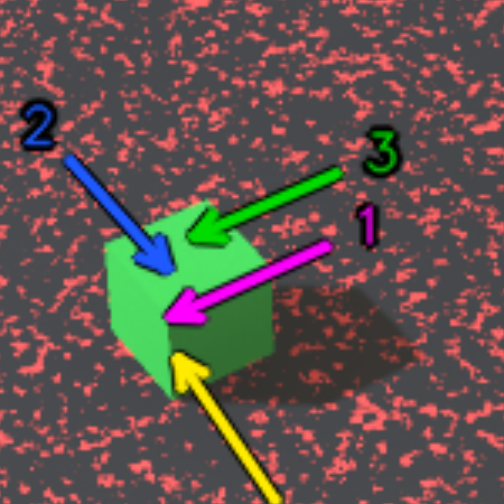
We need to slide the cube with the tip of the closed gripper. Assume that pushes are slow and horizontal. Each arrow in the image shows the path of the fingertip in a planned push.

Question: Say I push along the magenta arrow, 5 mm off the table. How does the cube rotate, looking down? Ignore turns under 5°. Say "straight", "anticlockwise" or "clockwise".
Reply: anticlockwise
